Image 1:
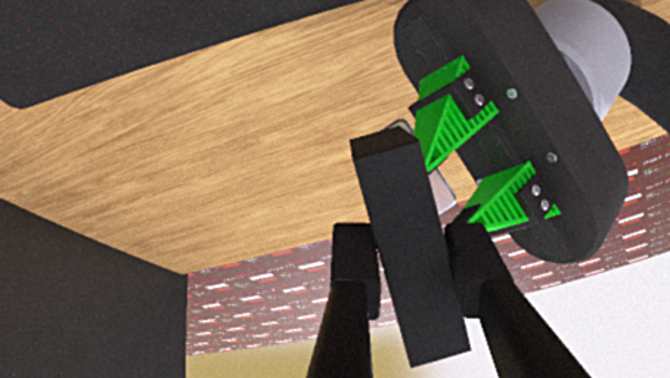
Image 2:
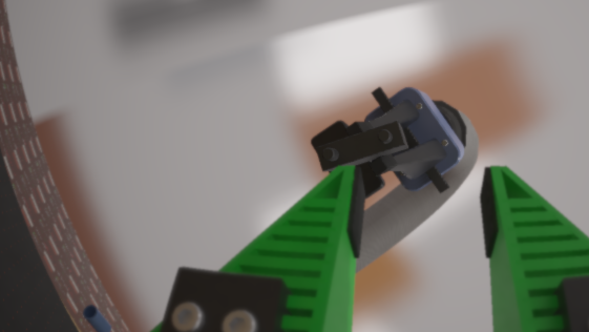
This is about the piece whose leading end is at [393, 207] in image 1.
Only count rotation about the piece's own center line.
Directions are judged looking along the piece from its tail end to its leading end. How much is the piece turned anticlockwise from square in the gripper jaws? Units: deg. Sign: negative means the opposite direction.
16

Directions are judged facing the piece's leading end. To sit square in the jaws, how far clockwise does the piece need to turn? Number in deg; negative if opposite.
-16

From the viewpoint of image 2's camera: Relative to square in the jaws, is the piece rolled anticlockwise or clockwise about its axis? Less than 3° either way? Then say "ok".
clockwise

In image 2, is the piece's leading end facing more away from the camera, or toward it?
toward

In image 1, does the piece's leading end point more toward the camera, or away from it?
away
